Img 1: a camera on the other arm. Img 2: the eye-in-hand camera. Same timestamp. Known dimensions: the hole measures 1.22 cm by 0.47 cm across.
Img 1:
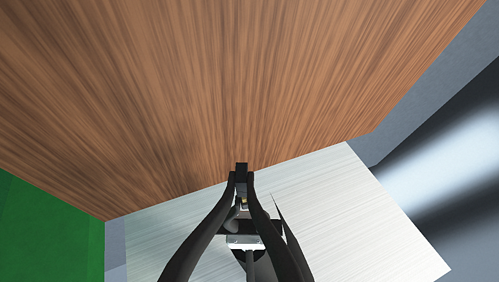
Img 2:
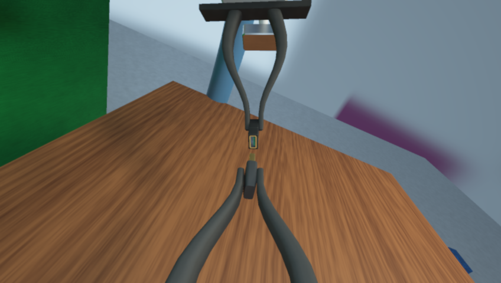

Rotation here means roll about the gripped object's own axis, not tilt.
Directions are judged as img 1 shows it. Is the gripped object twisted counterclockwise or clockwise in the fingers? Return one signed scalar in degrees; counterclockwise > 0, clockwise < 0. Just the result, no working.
+10

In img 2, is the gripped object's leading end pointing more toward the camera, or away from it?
Away

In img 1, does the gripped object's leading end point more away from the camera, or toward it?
Toward
